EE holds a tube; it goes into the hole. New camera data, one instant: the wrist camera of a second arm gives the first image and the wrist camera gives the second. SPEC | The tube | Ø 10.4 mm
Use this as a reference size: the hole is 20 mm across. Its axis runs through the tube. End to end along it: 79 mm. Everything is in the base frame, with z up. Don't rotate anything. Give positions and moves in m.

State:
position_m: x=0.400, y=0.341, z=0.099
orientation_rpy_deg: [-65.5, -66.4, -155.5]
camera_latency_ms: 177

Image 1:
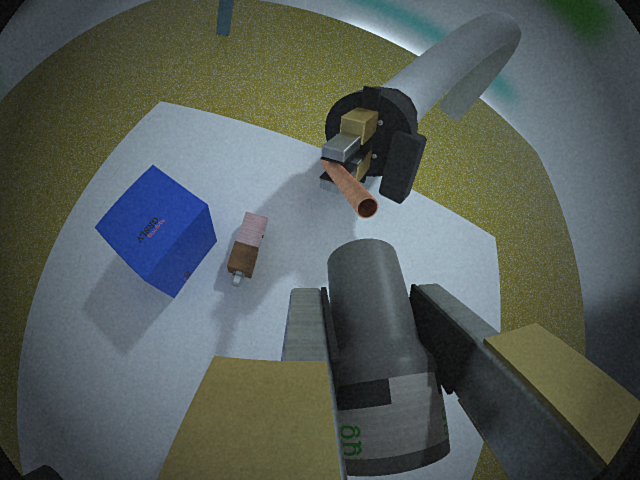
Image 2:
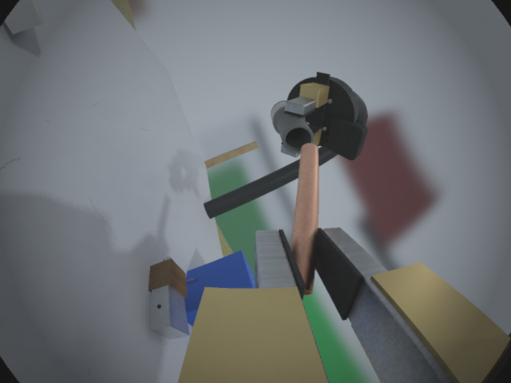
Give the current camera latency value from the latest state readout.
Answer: 177 ms

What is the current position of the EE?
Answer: x=0.400, y=0.341, z=0.099

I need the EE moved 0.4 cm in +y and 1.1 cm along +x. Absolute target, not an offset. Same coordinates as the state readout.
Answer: x=0.411, y=0.345, z=0.099
